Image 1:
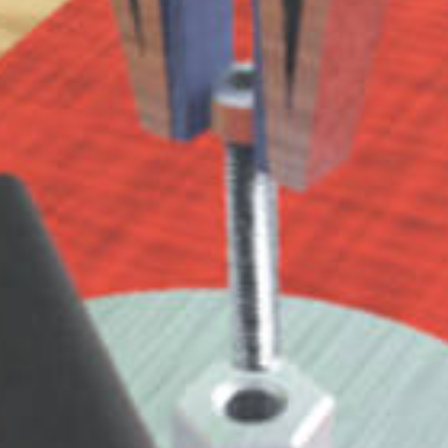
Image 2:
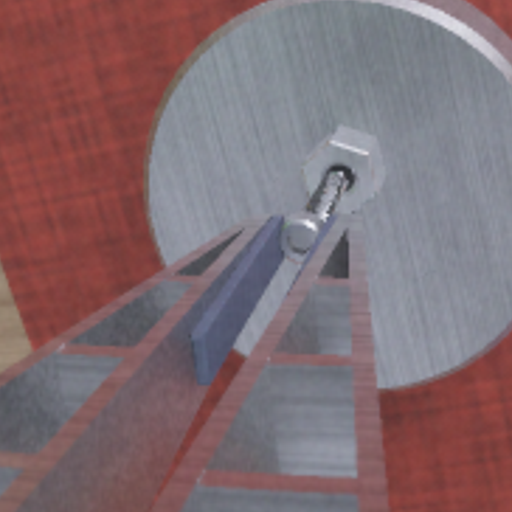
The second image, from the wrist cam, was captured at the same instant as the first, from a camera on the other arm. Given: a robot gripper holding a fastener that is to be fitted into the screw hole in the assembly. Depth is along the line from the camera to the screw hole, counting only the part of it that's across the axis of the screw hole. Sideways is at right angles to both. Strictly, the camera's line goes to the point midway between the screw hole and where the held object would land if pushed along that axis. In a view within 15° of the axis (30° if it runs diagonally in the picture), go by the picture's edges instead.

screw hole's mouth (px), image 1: (251, 400)
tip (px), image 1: (255, 361)
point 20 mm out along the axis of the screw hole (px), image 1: (248, 193)
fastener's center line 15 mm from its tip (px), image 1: (252, 205)
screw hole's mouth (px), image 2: (339, 179)
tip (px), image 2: (335, 182)
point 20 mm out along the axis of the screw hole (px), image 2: (315, 222)
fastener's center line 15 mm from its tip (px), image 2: (316, 215)
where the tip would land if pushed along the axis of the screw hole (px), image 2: (338, 175)
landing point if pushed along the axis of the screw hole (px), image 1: (256, 396)

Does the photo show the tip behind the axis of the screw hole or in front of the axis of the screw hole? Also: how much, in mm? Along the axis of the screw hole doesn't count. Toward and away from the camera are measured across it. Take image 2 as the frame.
0.5 mm in front

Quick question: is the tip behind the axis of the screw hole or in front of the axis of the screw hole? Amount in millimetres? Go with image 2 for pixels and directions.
0.5 mm in front

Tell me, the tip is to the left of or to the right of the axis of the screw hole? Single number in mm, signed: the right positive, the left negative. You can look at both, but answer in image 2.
-0.3

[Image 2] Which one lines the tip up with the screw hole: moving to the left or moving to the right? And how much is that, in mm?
0.3 mm right

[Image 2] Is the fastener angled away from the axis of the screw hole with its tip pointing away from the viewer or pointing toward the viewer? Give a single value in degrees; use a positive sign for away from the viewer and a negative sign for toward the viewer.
-1
